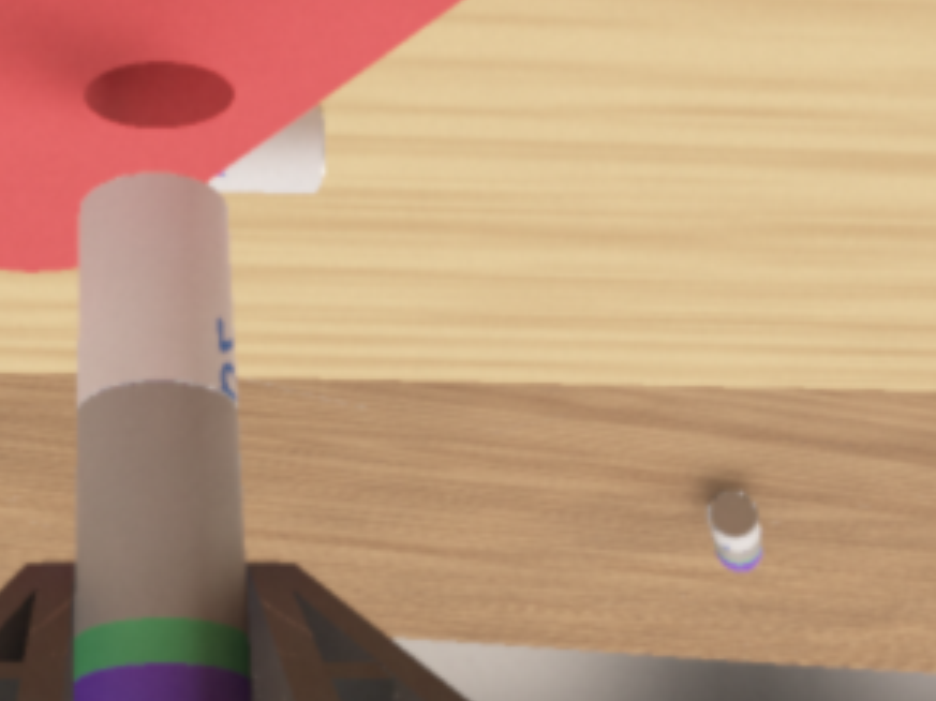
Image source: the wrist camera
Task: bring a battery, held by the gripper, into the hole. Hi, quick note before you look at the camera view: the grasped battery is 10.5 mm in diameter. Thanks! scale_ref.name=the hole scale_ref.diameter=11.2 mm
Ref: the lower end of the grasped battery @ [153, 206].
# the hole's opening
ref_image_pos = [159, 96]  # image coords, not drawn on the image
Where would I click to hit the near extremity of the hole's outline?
[158, 61]
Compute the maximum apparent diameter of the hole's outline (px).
151 px
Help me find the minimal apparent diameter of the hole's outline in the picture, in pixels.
68 px
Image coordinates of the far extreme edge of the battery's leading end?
[154, 240]
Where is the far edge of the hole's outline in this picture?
[159, 129]
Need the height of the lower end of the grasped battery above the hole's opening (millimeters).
9.1 mm
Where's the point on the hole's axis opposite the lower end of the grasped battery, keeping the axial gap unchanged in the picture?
[161, 211]
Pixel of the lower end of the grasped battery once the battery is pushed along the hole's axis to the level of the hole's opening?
[151, 91]
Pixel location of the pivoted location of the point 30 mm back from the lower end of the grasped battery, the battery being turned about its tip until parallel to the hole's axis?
[159, 655]
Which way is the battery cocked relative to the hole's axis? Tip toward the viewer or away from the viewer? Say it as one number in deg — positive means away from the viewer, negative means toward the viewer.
+7
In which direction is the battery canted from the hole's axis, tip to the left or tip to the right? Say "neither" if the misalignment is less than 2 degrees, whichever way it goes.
neither
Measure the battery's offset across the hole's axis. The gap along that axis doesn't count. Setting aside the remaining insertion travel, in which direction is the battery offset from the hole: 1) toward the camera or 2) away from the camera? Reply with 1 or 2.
1
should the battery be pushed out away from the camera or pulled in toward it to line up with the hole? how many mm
pushed out away from the camera, 0.9 mm
